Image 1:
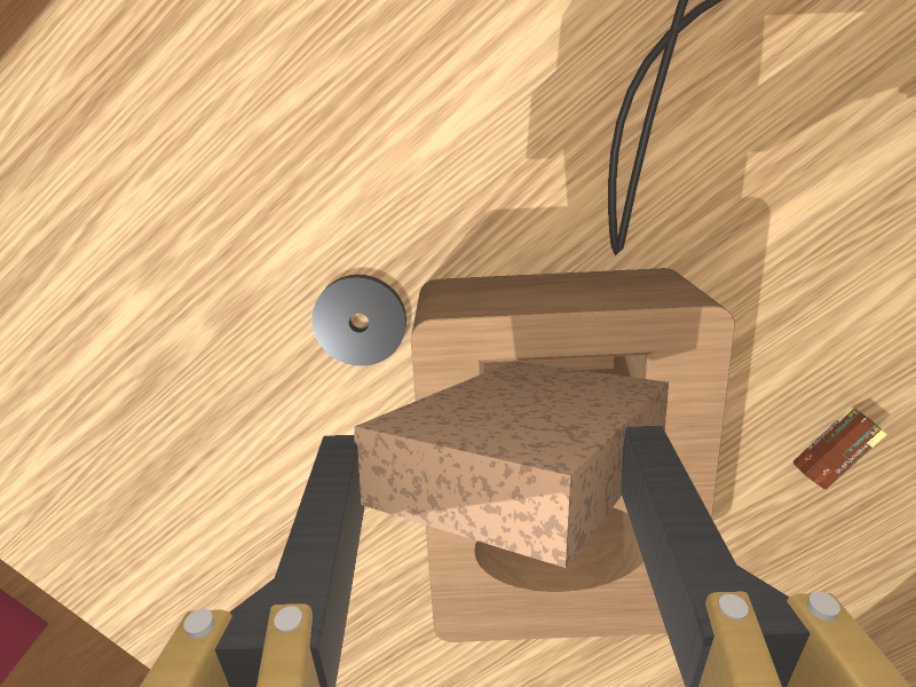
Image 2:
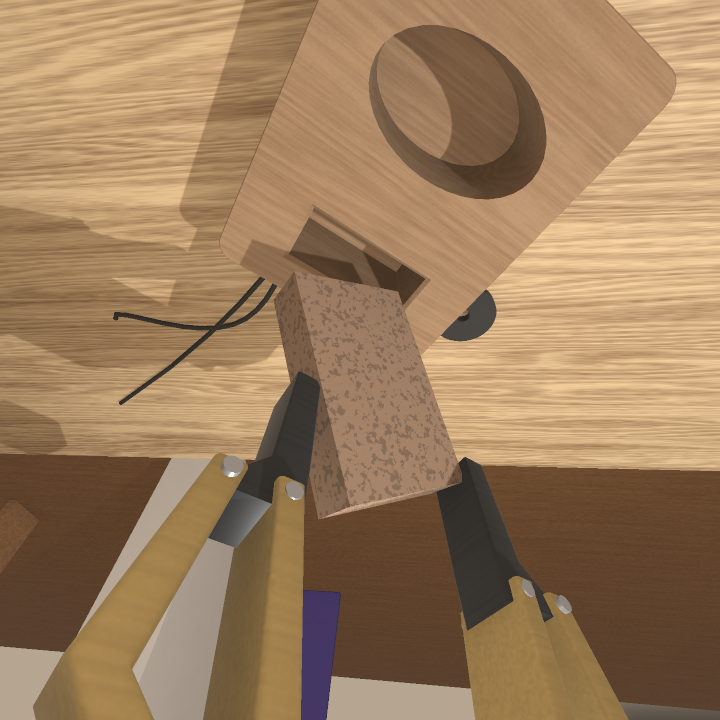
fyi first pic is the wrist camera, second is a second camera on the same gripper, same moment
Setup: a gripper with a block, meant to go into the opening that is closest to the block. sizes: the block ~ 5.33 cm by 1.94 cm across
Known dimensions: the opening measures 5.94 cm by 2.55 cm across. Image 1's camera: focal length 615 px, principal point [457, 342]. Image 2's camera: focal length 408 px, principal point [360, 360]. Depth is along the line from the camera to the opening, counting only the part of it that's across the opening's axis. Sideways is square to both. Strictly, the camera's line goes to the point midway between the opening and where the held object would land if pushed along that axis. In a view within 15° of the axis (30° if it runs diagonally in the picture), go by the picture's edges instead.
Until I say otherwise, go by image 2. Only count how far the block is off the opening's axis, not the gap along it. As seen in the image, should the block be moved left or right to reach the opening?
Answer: Right
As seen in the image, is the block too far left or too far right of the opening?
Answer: Too far left
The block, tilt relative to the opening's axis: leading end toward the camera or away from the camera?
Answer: toward
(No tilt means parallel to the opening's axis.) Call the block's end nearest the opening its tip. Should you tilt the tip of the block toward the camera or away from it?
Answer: away
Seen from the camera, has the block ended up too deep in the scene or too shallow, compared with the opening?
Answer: Too deep
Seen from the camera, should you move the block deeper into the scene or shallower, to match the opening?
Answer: Shallower
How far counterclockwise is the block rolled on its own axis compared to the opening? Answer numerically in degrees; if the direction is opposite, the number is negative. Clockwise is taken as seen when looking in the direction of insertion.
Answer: -1
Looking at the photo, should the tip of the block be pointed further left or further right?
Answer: It should be pointed further right.
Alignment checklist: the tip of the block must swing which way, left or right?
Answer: right
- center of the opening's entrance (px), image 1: [565, 392]
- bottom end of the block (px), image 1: [584, 398]
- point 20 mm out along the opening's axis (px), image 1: [575, 418]
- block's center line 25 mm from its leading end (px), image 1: [557, 417]
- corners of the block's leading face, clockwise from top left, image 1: [513, 360], [669, 382], [664, 441], [512, 413]
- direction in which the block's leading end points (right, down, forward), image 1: [0.51, -0.15, 0.85]
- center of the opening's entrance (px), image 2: [357, 268]
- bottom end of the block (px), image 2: [339, 295]
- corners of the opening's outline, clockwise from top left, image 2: [313, 209], [425, 280], [394, 317], [287, 255]
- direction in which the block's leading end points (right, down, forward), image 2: [-0.25, -0.89, 0.39]
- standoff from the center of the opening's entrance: 18.6 mm
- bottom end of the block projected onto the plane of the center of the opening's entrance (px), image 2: [344, 274]
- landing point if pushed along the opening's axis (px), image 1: [574, 376]
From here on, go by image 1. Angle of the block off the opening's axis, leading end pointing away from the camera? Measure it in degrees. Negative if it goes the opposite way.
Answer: 23
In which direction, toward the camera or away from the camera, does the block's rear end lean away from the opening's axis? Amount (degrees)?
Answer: toward, 23 degrees
